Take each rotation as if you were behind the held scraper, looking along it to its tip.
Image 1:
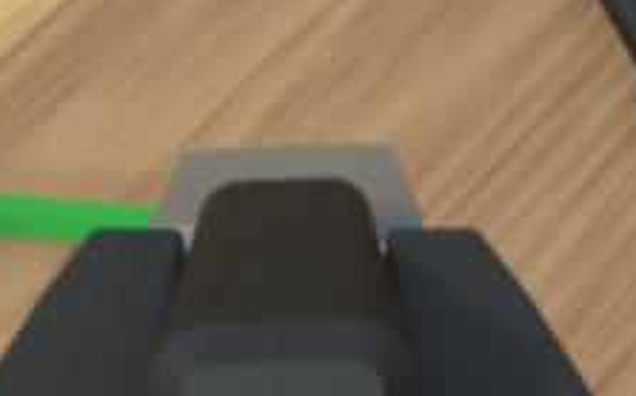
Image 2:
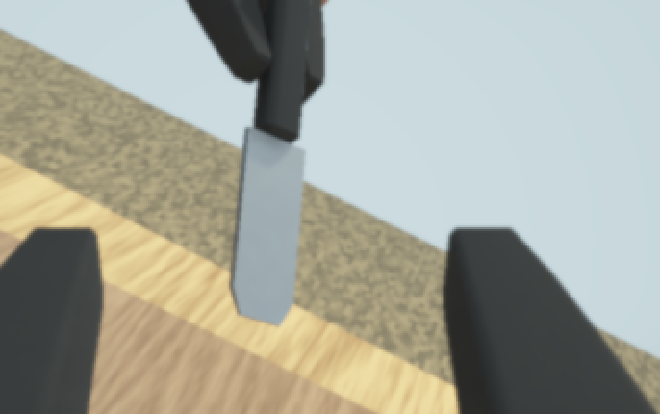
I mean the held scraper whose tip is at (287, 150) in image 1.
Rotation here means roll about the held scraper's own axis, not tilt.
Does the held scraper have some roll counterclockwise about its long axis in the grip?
yes

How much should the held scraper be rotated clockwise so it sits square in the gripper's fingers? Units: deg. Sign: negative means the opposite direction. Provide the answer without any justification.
2

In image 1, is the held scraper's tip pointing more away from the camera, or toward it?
away
